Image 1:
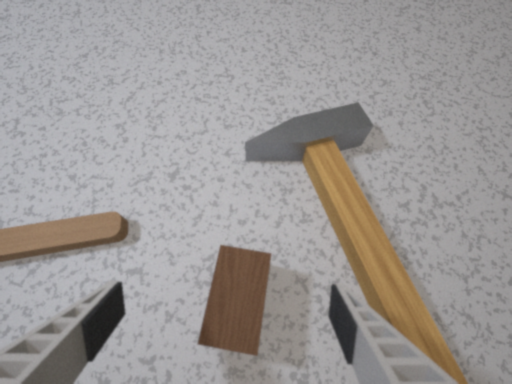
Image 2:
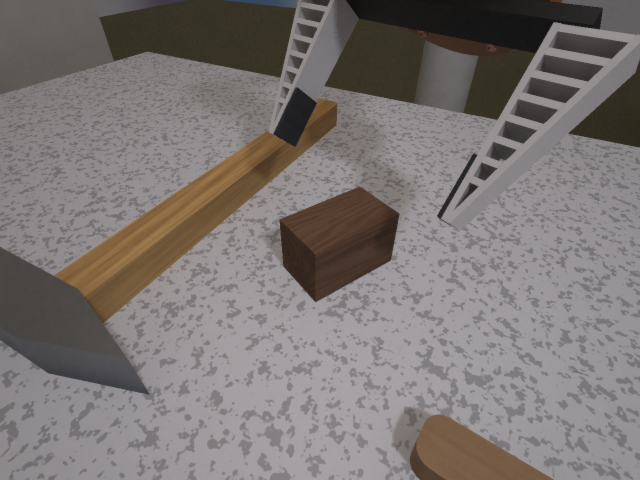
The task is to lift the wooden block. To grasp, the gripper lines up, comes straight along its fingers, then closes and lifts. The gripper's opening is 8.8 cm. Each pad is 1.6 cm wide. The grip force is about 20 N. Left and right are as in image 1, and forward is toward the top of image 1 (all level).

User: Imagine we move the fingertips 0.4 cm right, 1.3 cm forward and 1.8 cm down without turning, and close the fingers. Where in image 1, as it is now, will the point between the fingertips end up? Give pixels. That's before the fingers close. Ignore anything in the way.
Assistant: (239, 273)

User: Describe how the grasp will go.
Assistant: It slips out as the fingers close.

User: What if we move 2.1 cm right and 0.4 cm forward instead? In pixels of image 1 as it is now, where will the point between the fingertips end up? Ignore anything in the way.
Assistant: (276, 289)

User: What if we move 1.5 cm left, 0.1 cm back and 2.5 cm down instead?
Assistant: (202, 303)

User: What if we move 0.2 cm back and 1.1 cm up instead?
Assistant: (224, 302)

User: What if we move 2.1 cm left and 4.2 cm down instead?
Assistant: (197, 304)

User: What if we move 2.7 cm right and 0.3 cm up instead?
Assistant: (291, 298)

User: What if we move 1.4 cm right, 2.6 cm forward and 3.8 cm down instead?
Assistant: (257, 256)

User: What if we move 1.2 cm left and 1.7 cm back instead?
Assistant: (194, 344)
